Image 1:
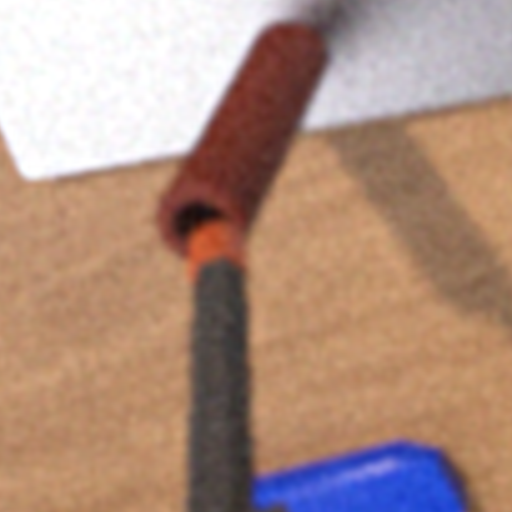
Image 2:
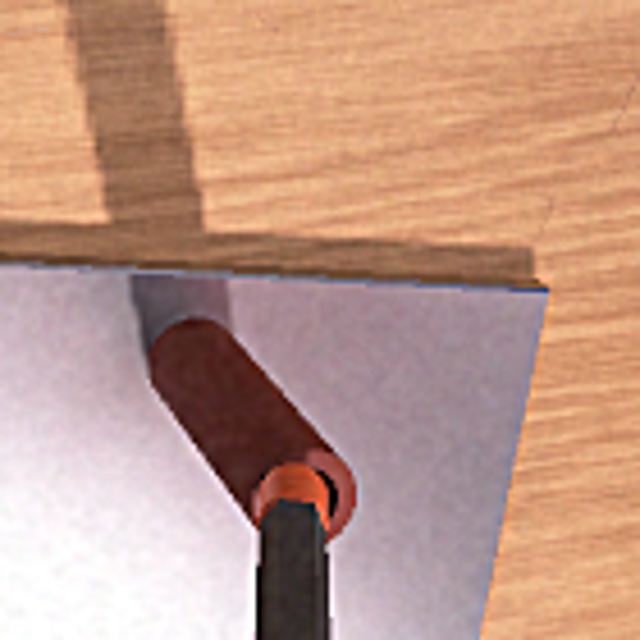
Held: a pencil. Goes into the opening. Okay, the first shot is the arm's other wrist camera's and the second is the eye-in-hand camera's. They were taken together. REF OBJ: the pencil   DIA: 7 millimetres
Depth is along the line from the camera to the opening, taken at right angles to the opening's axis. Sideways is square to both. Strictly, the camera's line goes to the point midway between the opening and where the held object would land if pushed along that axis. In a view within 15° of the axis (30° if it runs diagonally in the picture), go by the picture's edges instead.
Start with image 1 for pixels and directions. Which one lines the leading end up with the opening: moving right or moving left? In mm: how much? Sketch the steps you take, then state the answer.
Leading end at (219, 247), opening at (200, 226)
Gap along the axis ≈ 2.0 mm
Pushed straight in, it lands at (223, 238)
Its miss has a component of 26.1 px right
Scale that way ≈ 8.34 px/mm
Offset = 26.1 / 8.34 = 3.1 mm
So: 3.1 mm left

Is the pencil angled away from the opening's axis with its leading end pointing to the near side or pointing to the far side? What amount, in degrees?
15 degrees to the far side
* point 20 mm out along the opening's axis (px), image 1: (150, 321)
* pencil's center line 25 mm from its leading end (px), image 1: (219, 347)
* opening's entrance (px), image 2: (304, 501)
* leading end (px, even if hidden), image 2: (292, 490)
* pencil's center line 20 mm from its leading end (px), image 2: (293, 577)
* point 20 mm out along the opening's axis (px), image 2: (368, 582)
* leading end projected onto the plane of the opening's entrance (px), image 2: (287, 482)
